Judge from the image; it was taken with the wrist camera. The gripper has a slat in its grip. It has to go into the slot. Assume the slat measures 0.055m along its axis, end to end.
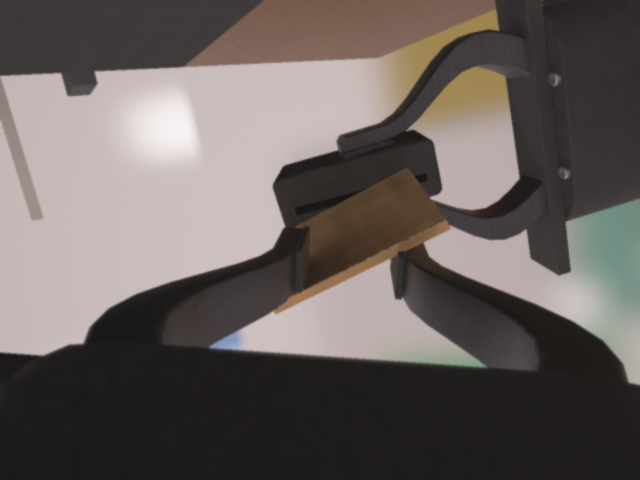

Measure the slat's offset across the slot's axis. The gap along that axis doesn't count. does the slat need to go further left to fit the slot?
no
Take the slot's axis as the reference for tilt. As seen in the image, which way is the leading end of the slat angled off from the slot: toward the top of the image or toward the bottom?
top
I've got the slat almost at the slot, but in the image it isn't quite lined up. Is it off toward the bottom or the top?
bottom
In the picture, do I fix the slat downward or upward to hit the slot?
Fix it upward in the picture.
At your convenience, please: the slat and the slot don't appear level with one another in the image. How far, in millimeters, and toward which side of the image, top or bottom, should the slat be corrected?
Toward the top, 2.6 mm
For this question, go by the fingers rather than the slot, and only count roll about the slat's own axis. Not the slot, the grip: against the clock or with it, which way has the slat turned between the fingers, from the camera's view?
against
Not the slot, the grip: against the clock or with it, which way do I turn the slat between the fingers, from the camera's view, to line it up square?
with
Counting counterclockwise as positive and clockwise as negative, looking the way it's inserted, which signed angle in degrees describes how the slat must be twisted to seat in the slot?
-13.5°
